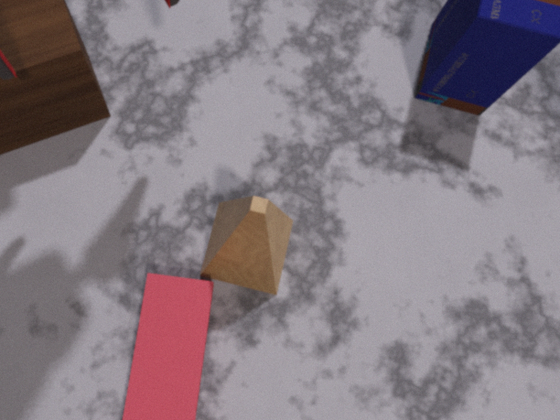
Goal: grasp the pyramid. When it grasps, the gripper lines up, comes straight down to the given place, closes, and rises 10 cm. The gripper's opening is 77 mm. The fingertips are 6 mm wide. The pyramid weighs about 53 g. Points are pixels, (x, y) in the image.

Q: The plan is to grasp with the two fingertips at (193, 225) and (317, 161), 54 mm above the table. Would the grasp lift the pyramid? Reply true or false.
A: false
